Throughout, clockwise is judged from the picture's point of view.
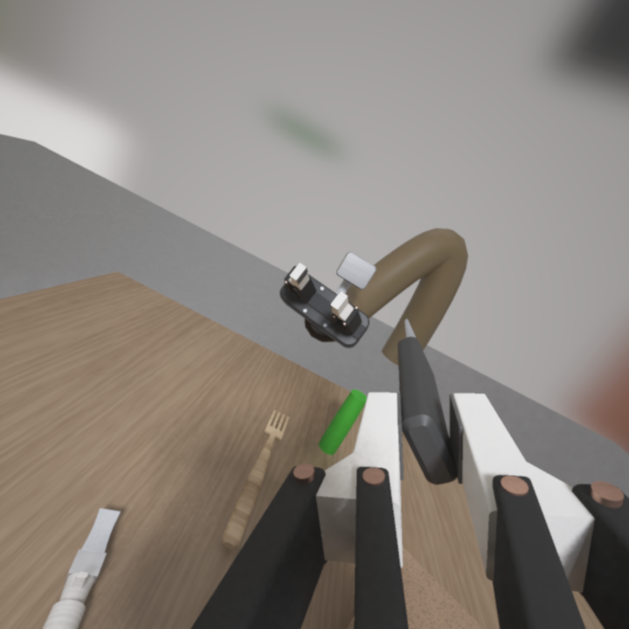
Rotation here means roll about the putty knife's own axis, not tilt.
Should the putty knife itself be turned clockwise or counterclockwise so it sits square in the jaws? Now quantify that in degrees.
Clockwise, 21 degrees
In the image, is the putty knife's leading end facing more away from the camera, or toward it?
Away
